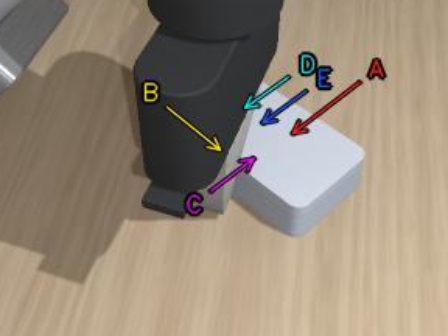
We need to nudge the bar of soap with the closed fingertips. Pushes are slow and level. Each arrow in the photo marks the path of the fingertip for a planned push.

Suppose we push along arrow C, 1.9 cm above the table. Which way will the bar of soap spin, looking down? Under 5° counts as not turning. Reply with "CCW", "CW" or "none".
none

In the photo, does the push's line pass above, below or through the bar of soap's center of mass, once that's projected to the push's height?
Through it

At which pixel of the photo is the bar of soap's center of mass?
(272, 153)

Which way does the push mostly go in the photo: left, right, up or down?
right

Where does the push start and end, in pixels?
From (210, 191) to (253, 158)
